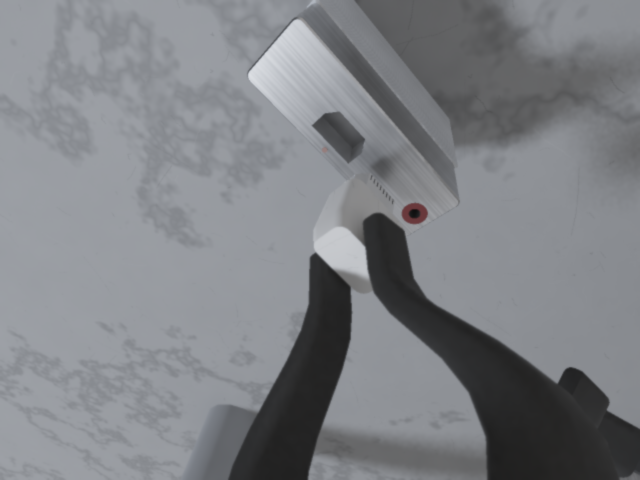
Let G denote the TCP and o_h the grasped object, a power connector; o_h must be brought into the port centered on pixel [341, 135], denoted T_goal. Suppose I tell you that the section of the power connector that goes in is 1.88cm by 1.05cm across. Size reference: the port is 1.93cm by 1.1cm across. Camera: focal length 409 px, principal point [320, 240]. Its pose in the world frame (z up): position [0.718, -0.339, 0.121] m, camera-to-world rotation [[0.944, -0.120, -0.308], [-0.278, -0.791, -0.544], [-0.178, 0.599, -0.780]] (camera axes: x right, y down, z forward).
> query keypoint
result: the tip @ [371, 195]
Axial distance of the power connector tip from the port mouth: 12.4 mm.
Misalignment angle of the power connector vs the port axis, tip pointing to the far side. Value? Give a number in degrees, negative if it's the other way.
3
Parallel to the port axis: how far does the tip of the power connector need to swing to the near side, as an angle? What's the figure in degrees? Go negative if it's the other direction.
3
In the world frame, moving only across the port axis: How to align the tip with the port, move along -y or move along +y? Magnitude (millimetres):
+y, 18.6 mm
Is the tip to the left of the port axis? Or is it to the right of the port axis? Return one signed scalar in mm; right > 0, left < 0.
15.0
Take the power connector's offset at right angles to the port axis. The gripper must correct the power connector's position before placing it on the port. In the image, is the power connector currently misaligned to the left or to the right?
To the right
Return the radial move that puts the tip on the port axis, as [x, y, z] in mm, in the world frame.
[-7.7, 18.6, 0.0]
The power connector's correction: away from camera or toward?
Toward the camera.
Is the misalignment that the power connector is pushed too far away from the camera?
Yes
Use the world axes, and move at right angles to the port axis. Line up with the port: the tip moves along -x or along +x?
-x
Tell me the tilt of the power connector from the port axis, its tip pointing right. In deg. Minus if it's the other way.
4
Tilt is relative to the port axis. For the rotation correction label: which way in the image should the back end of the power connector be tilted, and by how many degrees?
Right, 4°
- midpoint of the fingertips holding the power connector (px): [355, 241]
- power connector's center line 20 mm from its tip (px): [362, 224]
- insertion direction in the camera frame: [0.18, -0.60, 0.78]
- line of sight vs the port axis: 24 deg
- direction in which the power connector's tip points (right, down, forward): [0.23, -0.54, 0.81]
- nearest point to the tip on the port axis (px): [336, 150]
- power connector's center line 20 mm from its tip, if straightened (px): [365, 228]
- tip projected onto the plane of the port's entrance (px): [373, 178]
